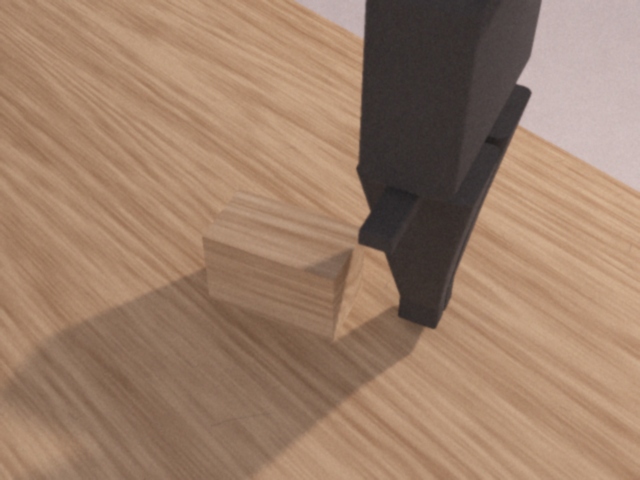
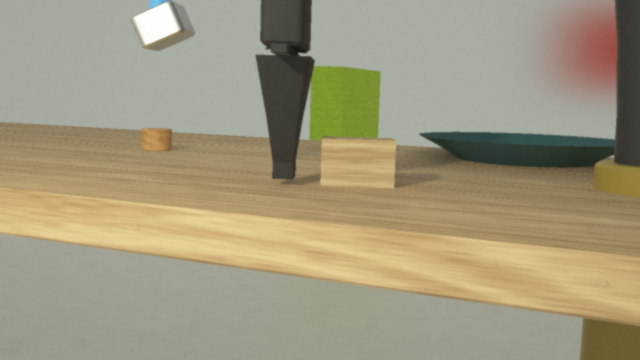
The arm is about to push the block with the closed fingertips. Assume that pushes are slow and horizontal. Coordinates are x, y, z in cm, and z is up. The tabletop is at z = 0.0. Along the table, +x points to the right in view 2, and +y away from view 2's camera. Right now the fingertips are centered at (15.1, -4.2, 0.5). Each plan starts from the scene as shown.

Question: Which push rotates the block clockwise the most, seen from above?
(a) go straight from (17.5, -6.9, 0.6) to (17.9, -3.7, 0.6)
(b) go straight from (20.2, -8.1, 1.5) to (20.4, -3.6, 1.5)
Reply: (a)

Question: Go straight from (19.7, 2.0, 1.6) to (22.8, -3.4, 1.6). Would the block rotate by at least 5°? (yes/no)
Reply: yes

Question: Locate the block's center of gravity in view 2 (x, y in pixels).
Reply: (357, 161)
